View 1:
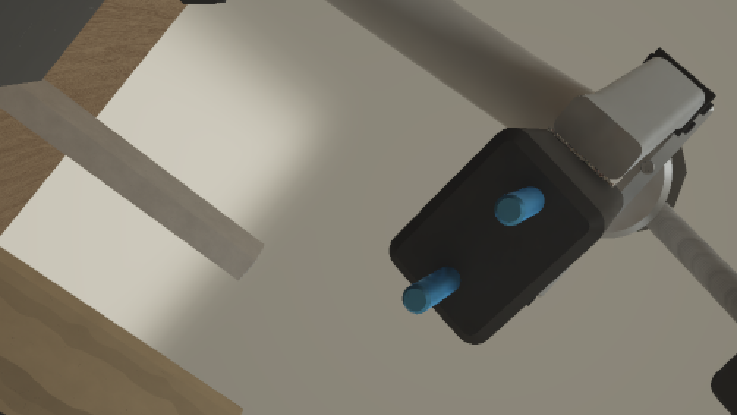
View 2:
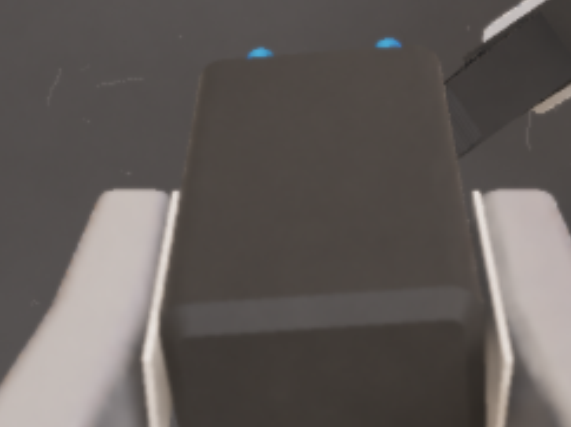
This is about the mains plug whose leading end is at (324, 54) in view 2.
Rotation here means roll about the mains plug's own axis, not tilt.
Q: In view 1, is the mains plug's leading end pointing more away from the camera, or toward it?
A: toward
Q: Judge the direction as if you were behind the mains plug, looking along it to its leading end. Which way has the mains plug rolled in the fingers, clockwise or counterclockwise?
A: counterclockwise
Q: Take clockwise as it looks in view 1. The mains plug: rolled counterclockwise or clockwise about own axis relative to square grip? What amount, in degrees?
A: 5° clockwise
